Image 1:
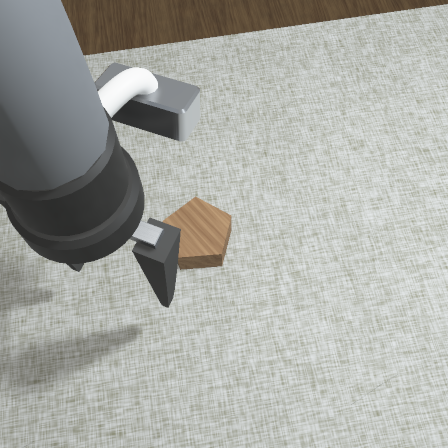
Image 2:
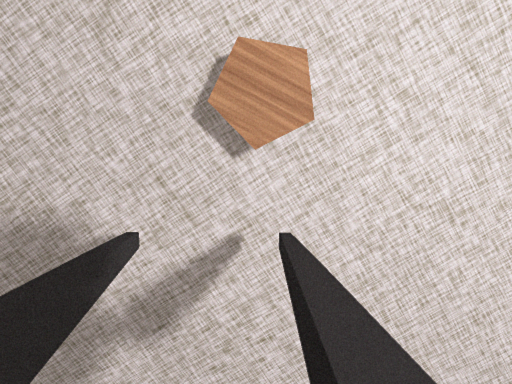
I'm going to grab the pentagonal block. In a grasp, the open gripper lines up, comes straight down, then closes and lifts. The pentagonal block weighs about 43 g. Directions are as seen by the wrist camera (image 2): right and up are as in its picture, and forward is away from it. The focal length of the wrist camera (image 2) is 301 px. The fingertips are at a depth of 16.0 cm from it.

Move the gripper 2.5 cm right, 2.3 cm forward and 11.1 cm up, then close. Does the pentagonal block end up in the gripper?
Yes

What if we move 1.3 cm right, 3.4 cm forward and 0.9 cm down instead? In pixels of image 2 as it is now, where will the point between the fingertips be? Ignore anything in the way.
(237, 244)

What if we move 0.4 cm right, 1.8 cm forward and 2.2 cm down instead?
(220, 271)
